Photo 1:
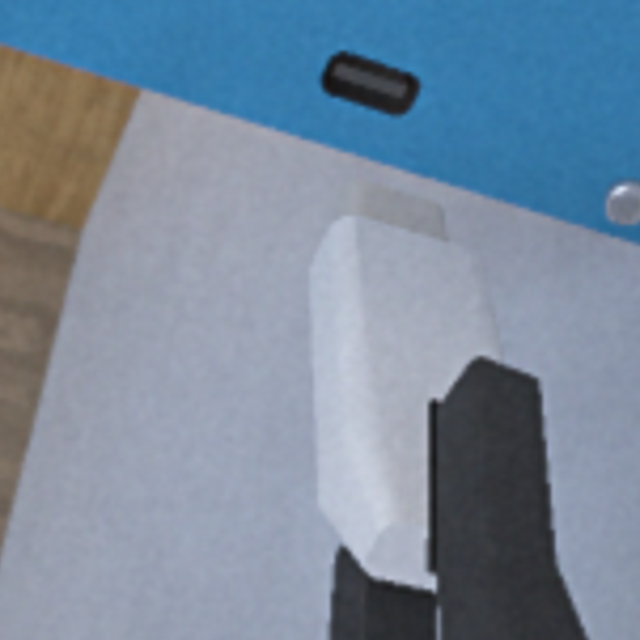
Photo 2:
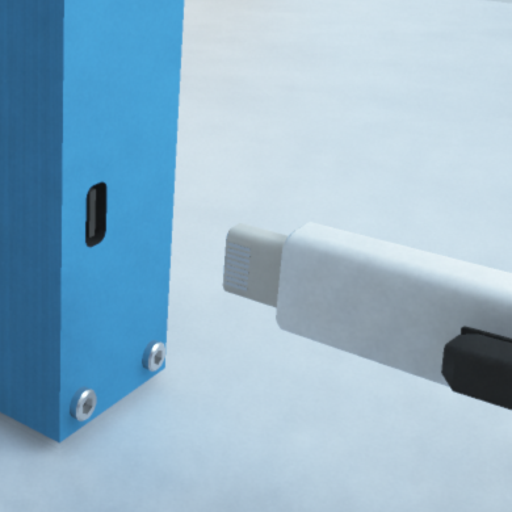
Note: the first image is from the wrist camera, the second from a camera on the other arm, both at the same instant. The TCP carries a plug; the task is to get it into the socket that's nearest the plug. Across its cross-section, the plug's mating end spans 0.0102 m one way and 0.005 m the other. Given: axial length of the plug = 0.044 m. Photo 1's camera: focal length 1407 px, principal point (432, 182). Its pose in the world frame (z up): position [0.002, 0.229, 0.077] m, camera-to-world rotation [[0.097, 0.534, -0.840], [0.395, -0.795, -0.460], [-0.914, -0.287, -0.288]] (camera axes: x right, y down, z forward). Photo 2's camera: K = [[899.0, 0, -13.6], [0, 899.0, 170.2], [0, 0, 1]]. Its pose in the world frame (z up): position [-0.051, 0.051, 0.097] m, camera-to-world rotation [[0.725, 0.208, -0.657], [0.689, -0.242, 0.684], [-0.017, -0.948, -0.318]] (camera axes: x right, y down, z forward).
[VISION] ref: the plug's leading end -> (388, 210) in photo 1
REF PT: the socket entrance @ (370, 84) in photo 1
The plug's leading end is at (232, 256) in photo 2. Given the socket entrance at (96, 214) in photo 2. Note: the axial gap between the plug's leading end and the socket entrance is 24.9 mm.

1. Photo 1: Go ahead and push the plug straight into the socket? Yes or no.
Yes. It's lined up and straight, so guide it straight in.
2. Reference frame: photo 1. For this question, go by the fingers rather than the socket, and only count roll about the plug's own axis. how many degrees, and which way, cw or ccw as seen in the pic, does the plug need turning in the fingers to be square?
3° cw
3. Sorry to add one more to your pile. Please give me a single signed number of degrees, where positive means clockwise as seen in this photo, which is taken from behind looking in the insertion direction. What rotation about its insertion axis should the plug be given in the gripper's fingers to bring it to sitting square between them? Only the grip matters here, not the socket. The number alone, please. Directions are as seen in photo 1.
3
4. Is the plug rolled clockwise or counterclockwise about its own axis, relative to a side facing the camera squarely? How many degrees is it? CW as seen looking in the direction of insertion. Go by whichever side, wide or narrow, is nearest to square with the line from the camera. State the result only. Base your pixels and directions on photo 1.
Clockwise, 29 degrees
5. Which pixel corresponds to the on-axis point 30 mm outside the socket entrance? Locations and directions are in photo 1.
(390, 239)
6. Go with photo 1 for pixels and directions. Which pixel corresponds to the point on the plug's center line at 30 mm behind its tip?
(416, 424)
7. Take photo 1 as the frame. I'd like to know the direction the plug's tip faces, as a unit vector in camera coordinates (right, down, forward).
[-0.10, -0.53, 0.84]
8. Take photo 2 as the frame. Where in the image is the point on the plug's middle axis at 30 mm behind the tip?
(448, 321)
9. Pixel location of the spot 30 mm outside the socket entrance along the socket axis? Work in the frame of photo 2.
(264, 264)
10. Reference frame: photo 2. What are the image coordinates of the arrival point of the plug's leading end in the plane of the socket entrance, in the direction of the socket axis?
(96, 216)
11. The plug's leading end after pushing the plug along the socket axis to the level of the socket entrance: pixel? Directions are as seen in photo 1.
(372, 85)
